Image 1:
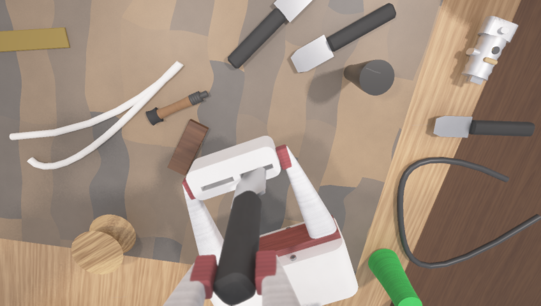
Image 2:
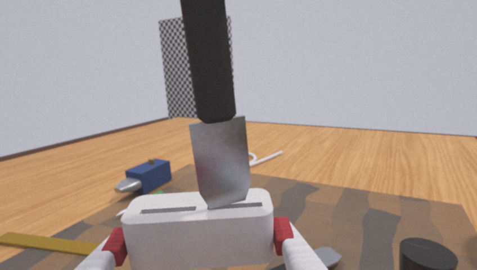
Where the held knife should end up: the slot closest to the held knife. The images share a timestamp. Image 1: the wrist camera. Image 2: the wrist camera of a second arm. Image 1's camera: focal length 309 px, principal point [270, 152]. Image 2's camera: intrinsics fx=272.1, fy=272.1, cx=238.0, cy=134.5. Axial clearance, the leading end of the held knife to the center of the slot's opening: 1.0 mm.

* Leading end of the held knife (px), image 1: [252, 172]
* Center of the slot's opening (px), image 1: [256, 171]
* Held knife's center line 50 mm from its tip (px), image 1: [245, 214]
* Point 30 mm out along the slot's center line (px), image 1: [256, 193]
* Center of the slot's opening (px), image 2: [234, 205]
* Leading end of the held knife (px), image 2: [227, 203]
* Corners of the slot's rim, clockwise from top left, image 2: [207, 205], [261, 201], [262, 206], [206, 209]
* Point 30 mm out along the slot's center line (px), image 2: [230, 137]
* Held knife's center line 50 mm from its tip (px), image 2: [212, 83]
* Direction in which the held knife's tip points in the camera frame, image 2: [0.10, 0.95, 0.29]
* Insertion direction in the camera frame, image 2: [0.05, 0.95, 0.30]
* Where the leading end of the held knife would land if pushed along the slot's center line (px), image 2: [227, 206]
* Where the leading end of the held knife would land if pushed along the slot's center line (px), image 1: [252, 172]

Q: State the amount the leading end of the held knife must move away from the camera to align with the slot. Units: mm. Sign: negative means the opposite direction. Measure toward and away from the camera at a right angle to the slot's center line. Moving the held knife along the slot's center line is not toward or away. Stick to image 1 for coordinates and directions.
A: -1

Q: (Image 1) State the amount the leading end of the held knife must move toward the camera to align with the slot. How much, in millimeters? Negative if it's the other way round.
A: +1

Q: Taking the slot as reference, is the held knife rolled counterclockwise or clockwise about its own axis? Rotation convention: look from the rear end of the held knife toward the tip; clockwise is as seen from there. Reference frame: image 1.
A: Counterclockwise

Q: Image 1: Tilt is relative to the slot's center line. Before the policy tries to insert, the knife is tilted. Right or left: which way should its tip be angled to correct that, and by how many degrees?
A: Left, 3 degrees

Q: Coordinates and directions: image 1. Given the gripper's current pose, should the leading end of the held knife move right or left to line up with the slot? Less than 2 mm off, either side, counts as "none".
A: Right

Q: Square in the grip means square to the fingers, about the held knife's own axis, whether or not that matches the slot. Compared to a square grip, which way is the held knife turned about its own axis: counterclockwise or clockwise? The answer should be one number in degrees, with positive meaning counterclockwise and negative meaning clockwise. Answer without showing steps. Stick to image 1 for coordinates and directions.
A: +29
